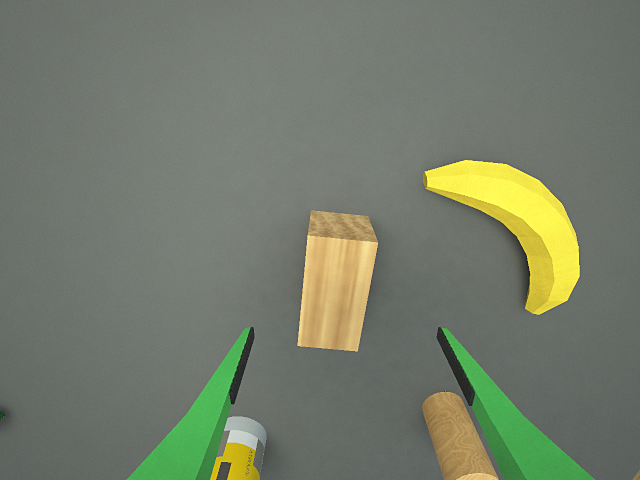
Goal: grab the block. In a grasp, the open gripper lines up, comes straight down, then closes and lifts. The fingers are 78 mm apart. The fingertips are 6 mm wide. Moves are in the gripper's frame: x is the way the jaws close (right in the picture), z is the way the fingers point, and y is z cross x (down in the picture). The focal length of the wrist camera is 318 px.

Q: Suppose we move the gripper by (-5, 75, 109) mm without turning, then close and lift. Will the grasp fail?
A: Yes.

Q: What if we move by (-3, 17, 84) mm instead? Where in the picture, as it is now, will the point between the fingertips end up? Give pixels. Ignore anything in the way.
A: (333, 272)

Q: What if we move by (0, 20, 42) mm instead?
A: (340, 312)
